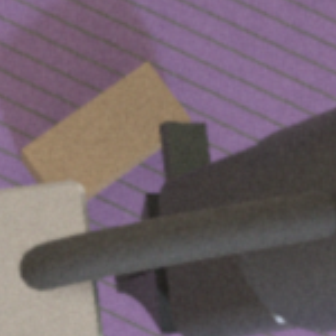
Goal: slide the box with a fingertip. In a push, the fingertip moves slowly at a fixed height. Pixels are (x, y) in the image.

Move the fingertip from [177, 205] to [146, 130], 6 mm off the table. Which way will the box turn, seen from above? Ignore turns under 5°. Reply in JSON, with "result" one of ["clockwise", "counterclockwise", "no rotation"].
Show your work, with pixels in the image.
In the image, it goes mostly up.
The center of mass is at [104, 140].
The push's line passes right of the center of mass.
Pushing up, right of the center of mass, turns it counterclockwise.
Answer: {"result": "counterclockwise"}
